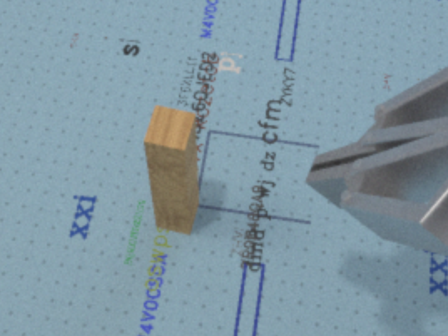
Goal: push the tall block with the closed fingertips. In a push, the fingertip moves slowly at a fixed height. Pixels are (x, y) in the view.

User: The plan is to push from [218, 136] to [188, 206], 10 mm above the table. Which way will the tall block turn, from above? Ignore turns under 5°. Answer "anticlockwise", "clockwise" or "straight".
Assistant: clockwise
